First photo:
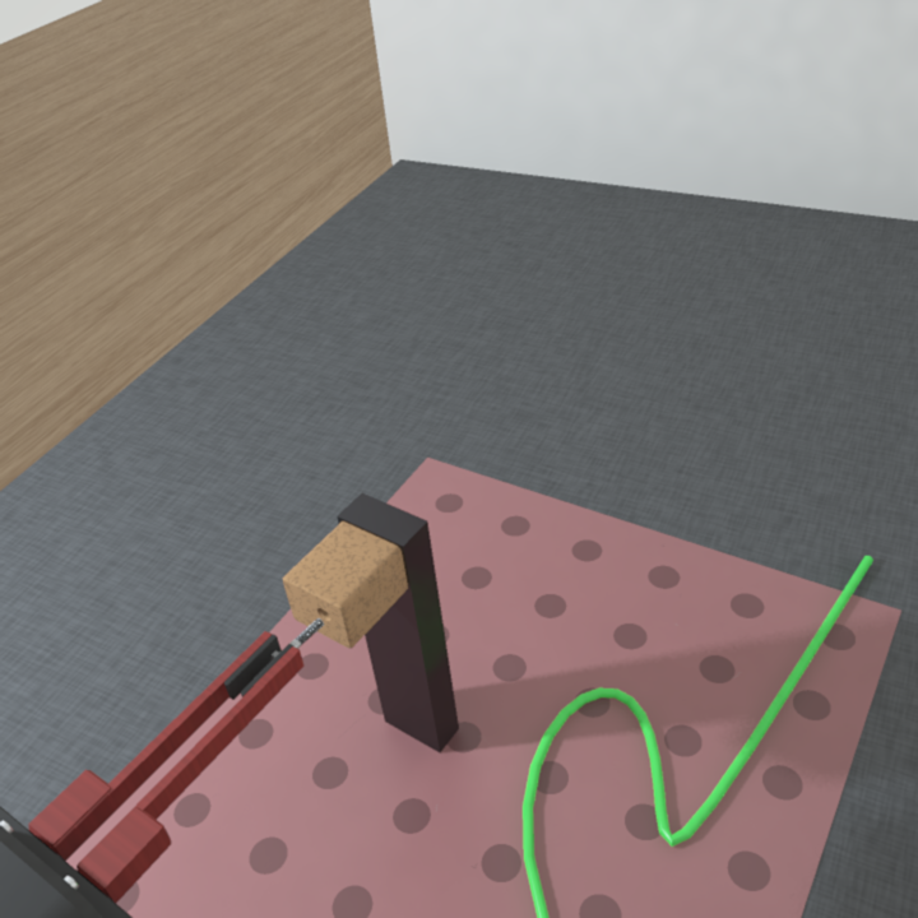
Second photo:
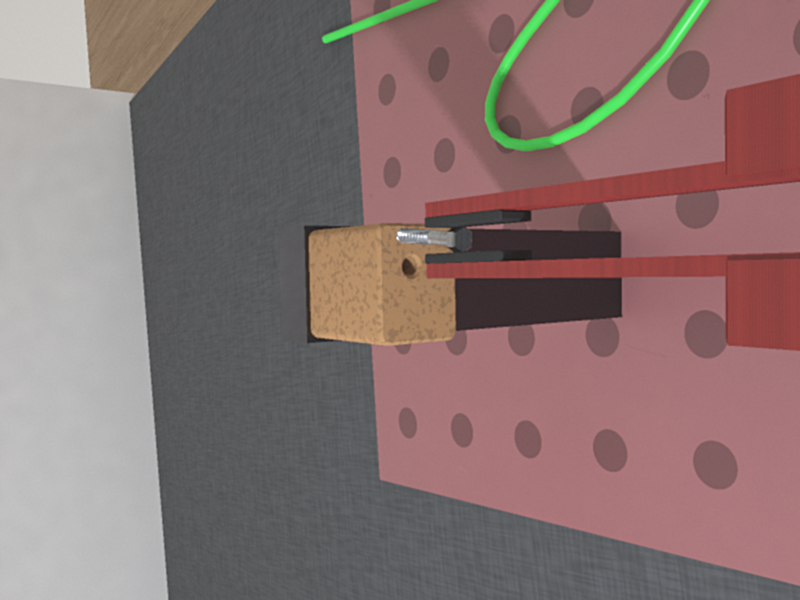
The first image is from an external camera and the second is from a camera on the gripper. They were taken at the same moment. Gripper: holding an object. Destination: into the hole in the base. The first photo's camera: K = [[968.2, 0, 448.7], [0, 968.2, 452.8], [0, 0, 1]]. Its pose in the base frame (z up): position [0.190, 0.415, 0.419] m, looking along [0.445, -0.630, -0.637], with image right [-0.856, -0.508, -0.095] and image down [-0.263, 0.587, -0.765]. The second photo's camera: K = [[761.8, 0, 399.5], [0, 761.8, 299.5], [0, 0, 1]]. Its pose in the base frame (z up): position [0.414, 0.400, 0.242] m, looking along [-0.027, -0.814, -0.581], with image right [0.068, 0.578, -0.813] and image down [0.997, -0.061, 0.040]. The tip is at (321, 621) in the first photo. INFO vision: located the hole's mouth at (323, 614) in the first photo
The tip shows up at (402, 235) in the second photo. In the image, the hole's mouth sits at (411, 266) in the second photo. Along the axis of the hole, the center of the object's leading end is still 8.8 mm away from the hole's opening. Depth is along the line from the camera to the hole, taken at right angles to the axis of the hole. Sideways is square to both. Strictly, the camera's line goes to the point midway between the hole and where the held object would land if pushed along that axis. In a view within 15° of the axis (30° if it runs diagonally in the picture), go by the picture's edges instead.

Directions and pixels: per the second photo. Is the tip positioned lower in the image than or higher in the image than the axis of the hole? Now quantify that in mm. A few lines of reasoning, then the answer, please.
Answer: Tip at (402, 235), hole at (411, 266)
Gap along the axis ≈ 8.8 mm
Pushed straight in, it lands at (383, 236)
Its miss has a component of 31.0 px up in the image
Scale that way ≈ 3.55 px/mm
Offset = 31.0 / 3.55 = 8.7 mm
So: Higher, 8.7 mm
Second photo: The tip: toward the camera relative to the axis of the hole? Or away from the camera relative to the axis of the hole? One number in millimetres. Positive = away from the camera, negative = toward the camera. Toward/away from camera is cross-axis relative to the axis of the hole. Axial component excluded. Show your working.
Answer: The second photo: tip at (402, 235), hole at (411, 266)
The first photo: tip at (321, 621), hole at (323, 614)
Let g be the gap along the axis, d the offset away from the second photo's camera, and s the offset downward in the second photo
s ≈ -8.7 mm
In the second photo it looks -2.3 mm out along the axis: 0.59 g + 0.8 d + 0.03 s = -2.3
In the first photo it looks 2.8 mm out along the axis: 0.91 g + 0.32 d + 0.26 s = 2.8
Solving: g = 8.7 mm, d = -9.0 mm
So: -9.0
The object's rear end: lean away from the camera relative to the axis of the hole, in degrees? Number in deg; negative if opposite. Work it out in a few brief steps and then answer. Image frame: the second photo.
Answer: Tip at (402, 235)
20 mm back along its center line: (450, 238)
If it were straight, that would be at (449, 231)
The difference has a component of 1.3 px away from the camera
At about 3.12 px/mm, that's 1.3 / 3.12 = 0.4 mm
Its rear end leans asin(0.4 / 20) = 1° that way, so its tip points toward the camera
So: 1
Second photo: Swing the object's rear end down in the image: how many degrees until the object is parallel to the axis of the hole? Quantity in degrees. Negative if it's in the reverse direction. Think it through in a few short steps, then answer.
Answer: Tip at (402, 235)
20 mm back along its center line: (450, 238)
If it were straight, that would be at (449, 231)
The difference has a component of 7.8 px down in the image
At about 4.04 px/mm, that's 7.8 / 4.04 = 1.9 mm
Its rear end leans asin(1.9 / 20) = 5° that way, so its tip points up in the image
So: -5
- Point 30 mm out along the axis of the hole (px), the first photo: (275, 664)
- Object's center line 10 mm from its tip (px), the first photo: (303, 637)
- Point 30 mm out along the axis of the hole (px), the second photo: (481, 264)
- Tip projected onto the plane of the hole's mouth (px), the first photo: (335, 607)
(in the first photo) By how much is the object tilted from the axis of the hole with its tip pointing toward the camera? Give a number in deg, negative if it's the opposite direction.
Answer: 4
